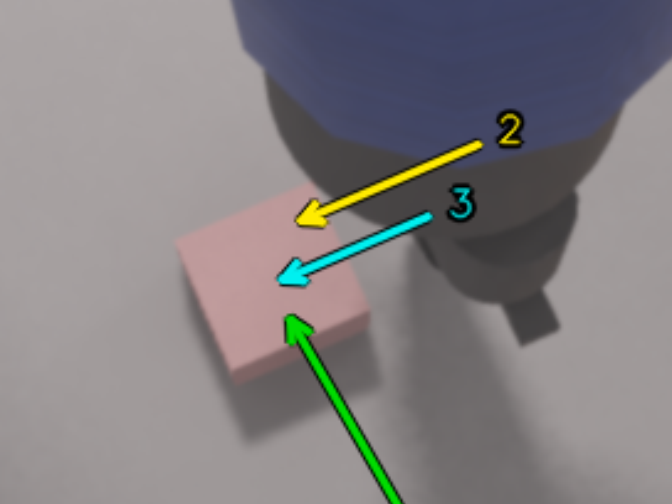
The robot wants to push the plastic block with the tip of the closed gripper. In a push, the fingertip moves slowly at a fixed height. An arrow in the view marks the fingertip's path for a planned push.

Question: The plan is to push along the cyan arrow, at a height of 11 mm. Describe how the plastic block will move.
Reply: It slides along with almost no turn.
